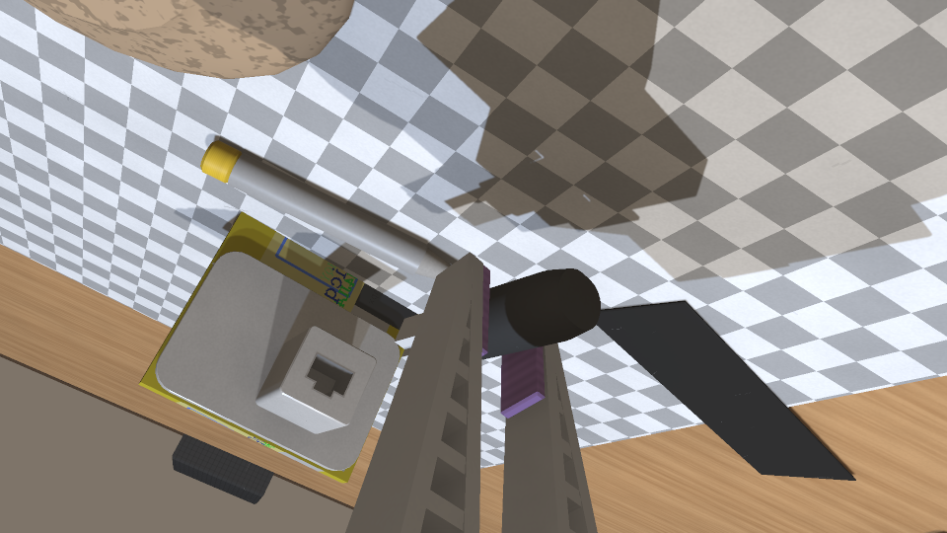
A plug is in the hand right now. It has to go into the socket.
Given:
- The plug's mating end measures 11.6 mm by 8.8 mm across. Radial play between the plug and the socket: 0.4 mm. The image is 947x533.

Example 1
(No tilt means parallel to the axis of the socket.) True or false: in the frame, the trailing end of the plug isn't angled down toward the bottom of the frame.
False

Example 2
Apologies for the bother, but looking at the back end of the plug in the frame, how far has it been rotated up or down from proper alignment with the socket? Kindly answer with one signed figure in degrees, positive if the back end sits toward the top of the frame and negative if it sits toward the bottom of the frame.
-5.2°

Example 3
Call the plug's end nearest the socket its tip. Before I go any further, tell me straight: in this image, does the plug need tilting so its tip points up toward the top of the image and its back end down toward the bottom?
No

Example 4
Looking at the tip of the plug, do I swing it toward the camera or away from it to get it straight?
Away

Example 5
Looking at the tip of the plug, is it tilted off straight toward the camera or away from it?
Toward

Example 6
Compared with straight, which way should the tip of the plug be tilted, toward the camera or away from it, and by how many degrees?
Away from the camera, 10.7°

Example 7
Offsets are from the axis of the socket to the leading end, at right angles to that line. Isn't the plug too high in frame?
No

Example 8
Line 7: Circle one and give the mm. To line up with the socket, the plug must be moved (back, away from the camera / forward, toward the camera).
Forward, toward the camera, 3 mm

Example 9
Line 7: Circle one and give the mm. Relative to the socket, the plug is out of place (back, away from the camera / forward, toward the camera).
Back, away from the camera, 3 mm

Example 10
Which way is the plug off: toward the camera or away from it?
Away from the camera, 3 mm.
